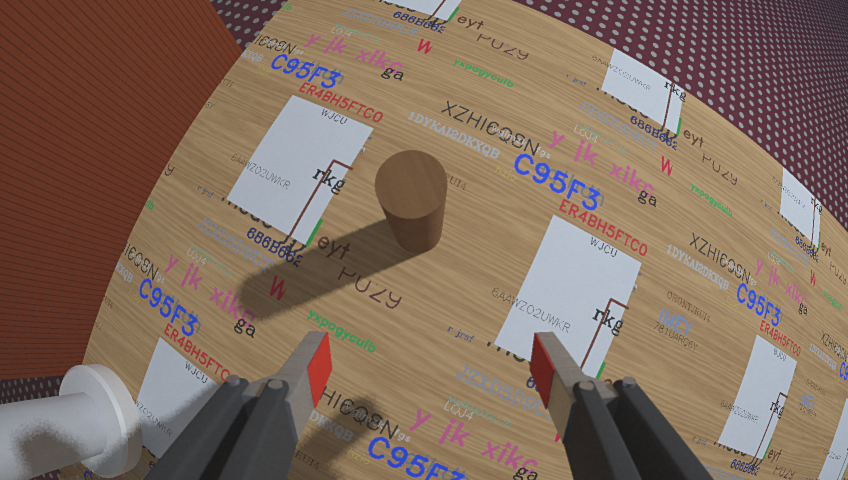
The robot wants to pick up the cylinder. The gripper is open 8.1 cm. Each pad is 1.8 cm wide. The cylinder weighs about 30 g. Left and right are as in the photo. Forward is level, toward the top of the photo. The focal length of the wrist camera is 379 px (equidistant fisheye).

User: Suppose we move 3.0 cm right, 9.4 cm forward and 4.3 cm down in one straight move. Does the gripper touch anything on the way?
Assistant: Yes.
